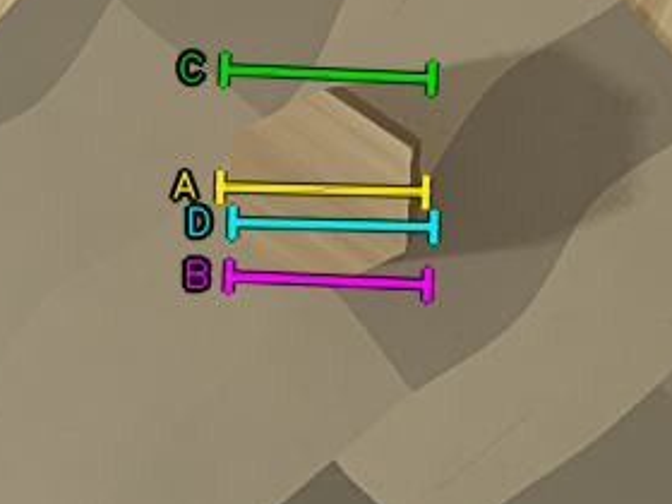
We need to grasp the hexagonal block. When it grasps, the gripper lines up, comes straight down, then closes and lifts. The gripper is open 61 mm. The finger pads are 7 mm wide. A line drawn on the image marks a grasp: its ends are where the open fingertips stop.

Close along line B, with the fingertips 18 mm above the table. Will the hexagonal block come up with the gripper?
No
